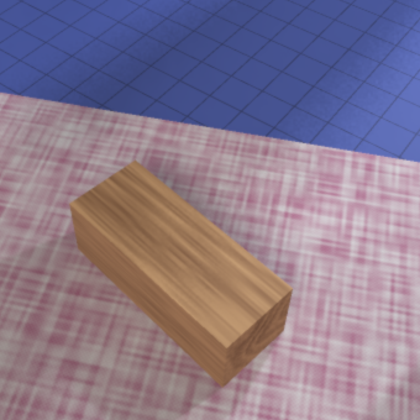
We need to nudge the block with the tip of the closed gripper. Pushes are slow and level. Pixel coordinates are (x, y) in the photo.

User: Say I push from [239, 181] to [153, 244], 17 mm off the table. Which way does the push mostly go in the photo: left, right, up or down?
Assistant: left

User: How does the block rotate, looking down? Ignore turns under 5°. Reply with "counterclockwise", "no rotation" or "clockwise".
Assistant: counterclockwise
